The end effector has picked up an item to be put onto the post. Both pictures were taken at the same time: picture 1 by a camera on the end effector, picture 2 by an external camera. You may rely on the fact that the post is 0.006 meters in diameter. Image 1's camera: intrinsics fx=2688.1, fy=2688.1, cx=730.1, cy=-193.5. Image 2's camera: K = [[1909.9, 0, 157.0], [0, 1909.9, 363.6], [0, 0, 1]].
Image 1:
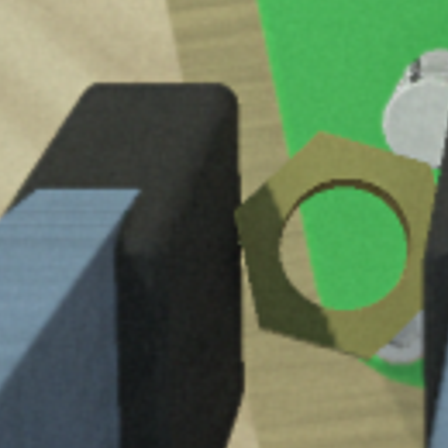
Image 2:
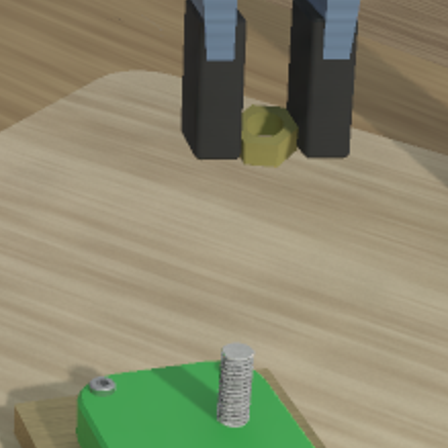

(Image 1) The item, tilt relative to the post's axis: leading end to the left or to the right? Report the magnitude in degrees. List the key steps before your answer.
Leading end at (343, 251)
10 mm back along its center line: (348, 236)
If it were straight, that would be at (322, 296)
The difference has a component of 25.1 px to the right
At about 21.83 px/mm, that's 25.1 / 21.83 = 1.1 mm
Its rear end leans asin(1.1 / 10) = 6° that way, so its leading end points to the left
Answer: Left, 6°
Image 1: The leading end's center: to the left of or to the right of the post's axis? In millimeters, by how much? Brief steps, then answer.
Leading end at (343, 251), post at (429, 125)
Gap along the axis ≈ 39.5 mm
Pushed straight on, it lands at (401, 121)
Its miss has a component of 27.1 px to the left
Scale that way ≈ 15.6 px/mm
Offset = 27.1 / 15.6 = 1.7 mm
Answer: Left, 1.7 mm
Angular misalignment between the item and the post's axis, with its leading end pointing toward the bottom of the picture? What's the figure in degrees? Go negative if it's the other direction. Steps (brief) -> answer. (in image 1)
Leading end at (343, 251)
10 mm back along its center line: (348, 236)
If it were straight, that would be at (322, 296)
The difference has a component of 58.0 px toward the top of the picture
At about 21.51 px/mm, that's 58.0 / 21.51 = 2.7 mm
Its rear end leans asin(2.7 / 10) = 16° that way, so its leading end points toward the bottom of the picture
Answer: +16
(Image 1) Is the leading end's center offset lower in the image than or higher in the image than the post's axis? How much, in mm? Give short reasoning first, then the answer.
Leading end at (343, 251), post at (429, 125)
Gap along the axis ≈ 39.5 mm
Pushed straight on, it lands at (401, 121)
Its miss has a component of 3.8 px toward the top of the picture
Scale that way ≈ 15.43 px/mm
Offset = 3.8 / 15.43 = 0.2 mm
Answer: Higher, 0.2 mm
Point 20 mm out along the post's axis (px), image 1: (406, 182)
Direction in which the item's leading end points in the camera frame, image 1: [-0.16, 0.23, 0.96]
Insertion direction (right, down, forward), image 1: [-0.05, -0.05, 1.00]
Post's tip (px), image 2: (238, 350)
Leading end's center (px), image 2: (264, 148)
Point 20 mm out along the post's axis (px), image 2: (245, 251)
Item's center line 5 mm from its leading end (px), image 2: (264, 125)
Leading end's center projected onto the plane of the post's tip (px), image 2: (247, 351)
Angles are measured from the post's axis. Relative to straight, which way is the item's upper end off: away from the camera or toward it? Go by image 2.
Its upper end is off toward the camera.
